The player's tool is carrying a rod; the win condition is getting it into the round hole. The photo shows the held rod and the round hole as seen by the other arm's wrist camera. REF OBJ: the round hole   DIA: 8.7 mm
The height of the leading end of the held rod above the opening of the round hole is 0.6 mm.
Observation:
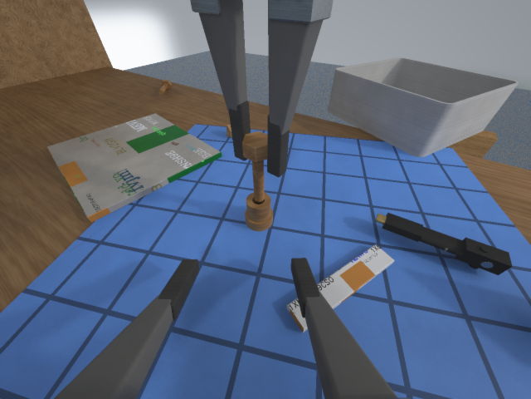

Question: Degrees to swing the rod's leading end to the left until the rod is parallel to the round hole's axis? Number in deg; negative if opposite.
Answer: 0
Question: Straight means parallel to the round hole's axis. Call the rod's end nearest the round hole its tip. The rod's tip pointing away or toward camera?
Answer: away
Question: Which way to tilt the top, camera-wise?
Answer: Away from the camera.
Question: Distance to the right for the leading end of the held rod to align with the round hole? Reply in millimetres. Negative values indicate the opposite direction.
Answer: -1
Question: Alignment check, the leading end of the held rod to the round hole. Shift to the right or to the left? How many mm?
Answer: Left, 1 mm
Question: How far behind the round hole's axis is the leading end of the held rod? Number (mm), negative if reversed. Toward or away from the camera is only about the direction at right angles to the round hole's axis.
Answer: 1
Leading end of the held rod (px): (259, 198)
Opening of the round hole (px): (258, 199)
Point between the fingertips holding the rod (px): (259, 163)
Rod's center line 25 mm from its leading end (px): (258, 172)
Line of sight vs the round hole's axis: 46°
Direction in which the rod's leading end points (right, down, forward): [0.01, 0.69, 0.73]
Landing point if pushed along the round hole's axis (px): (259, 198)
